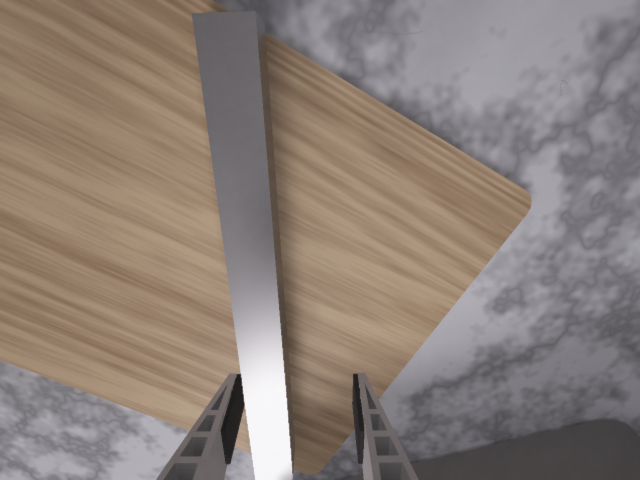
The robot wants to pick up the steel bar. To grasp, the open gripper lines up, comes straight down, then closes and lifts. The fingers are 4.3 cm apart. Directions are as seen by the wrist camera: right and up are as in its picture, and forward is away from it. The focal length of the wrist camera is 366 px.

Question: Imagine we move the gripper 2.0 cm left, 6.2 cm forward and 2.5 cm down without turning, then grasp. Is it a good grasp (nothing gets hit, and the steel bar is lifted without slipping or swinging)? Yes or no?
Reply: No
